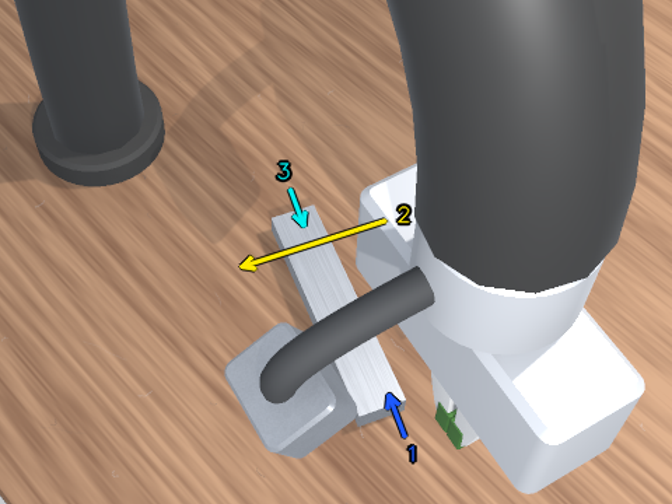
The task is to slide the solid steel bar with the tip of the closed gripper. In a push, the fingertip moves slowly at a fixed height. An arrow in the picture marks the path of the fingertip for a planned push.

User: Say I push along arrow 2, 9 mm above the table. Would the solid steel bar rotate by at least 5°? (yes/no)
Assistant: yes

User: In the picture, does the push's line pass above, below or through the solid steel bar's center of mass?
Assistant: Above it

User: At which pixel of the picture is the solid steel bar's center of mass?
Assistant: (334, 310)
